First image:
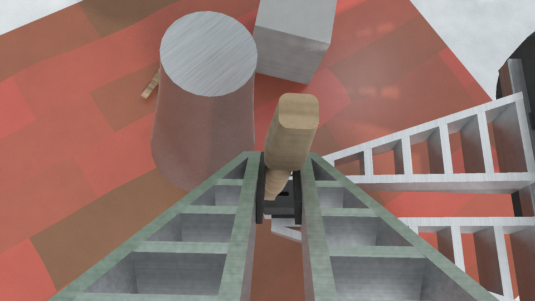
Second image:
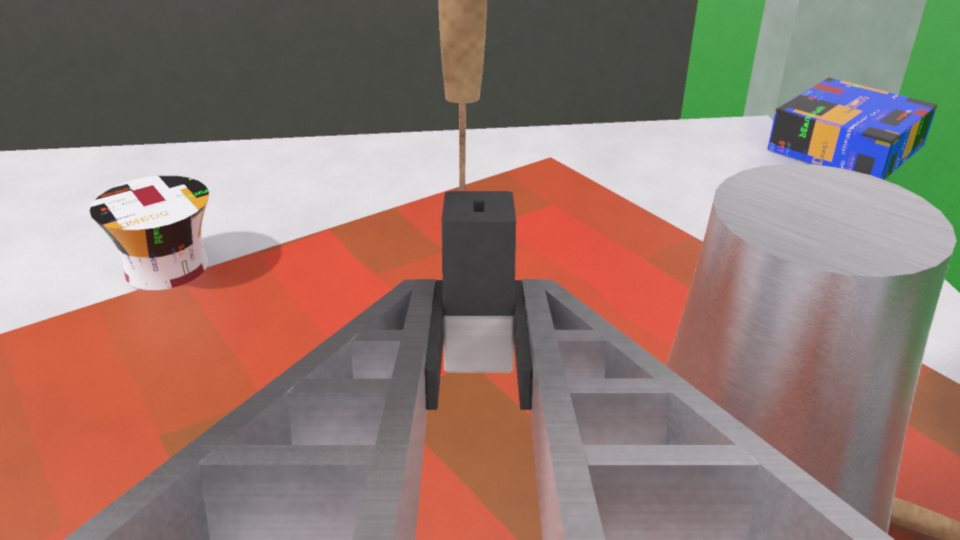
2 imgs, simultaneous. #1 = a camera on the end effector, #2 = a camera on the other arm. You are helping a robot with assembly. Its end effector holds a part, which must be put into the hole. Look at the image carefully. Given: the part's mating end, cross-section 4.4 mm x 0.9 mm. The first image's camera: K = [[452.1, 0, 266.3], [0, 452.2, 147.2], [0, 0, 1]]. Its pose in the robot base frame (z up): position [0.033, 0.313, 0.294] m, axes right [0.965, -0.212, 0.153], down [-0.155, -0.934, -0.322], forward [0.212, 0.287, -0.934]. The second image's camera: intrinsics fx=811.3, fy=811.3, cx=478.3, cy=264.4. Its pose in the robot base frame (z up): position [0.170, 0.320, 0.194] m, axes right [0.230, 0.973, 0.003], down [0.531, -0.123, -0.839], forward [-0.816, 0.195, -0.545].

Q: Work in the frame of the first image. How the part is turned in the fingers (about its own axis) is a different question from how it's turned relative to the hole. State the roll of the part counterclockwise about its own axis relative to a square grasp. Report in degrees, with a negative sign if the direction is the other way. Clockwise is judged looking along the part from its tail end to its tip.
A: 0

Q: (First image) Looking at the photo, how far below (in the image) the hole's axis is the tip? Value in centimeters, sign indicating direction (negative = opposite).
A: 0.24

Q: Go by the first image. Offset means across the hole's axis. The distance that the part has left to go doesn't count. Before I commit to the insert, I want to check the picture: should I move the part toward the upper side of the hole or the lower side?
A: Move it toward the upper side in the picture.

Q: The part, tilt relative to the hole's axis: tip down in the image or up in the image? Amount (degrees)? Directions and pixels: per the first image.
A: 1 degree down

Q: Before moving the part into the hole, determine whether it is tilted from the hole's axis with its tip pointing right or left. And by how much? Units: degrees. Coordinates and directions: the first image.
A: 6 degrees left
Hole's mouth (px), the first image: [281, 193]
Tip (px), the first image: [268, 199]
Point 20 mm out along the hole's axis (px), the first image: [282, 179]
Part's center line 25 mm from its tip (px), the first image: [274, 180]
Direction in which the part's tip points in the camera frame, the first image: [-0.08, 0.33, 0.94]
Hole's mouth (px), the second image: [478, 205]
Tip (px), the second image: [462, 184]
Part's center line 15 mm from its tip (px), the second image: [462, 85]
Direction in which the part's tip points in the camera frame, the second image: [-0.01, 0.88, 0.48]
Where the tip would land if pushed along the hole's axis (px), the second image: [462, 195]
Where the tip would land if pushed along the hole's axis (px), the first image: [268, 200]
